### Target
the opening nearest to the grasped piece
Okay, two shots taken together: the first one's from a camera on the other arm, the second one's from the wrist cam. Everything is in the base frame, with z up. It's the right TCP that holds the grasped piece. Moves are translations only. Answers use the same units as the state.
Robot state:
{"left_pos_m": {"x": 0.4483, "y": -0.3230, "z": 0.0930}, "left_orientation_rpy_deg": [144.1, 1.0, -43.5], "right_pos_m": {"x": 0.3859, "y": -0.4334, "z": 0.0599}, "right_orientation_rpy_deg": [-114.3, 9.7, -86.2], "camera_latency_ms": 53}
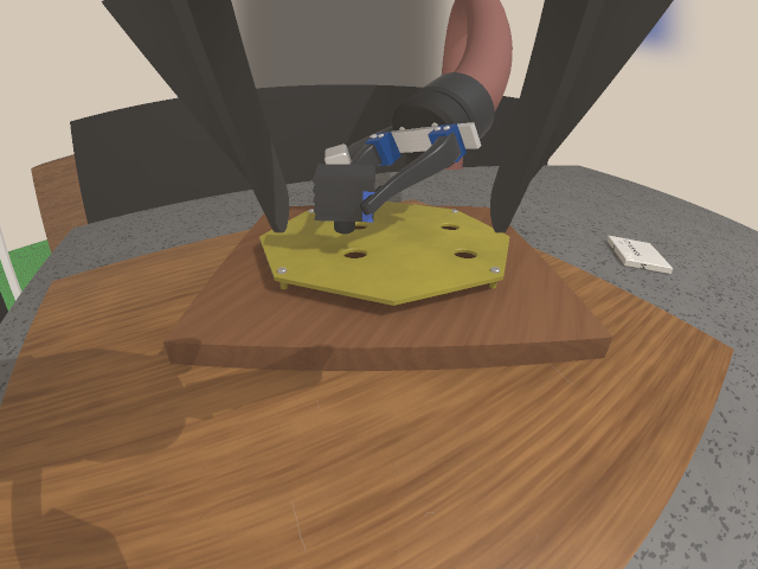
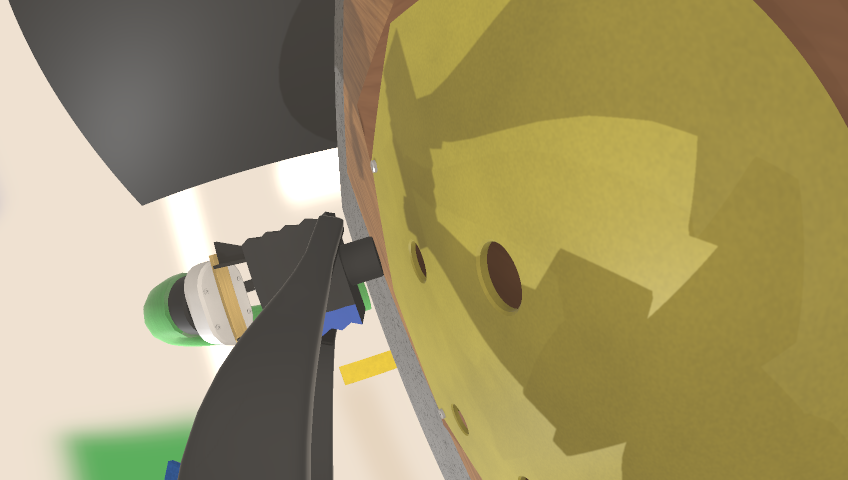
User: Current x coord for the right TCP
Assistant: 0.3859 m
